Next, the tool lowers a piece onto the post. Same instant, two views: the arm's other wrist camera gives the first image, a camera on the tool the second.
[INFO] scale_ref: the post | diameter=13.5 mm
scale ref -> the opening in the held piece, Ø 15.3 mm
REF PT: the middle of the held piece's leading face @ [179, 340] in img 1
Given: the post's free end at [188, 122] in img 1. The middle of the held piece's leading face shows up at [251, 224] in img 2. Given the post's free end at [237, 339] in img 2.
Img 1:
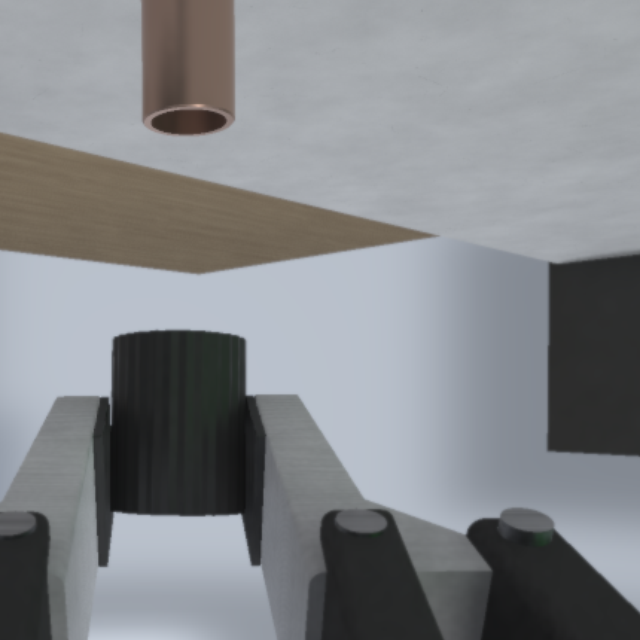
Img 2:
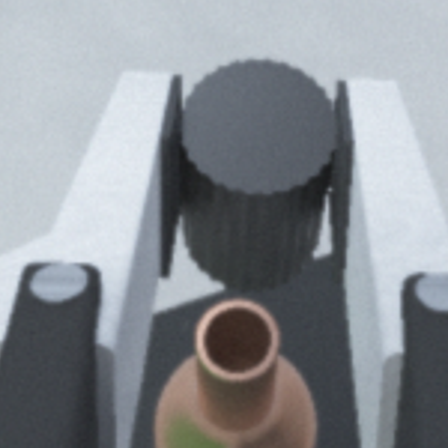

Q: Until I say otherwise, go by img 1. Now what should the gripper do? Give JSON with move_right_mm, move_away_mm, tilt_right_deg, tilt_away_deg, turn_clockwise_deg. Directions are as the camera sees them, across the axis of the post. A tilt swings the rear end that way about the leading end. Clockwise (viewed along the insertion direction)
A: {"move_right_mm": 1.6, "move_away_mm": 0.1, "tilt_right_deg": 1, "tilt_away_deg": 5, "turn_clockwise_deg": 0}
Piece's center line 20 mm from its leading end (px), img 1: [177, 477]
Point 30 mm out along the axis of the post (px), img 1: [190, 329]
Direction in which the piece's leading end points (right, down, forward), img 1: [0.02, -1.00, 0.06]
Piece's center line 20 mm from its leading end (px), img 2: [257, 144]
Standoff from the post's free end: 31.7 mm
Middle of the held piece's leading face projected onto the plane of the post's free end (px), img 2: [247, 339]
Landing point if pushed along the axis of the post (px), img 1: [177, 122]
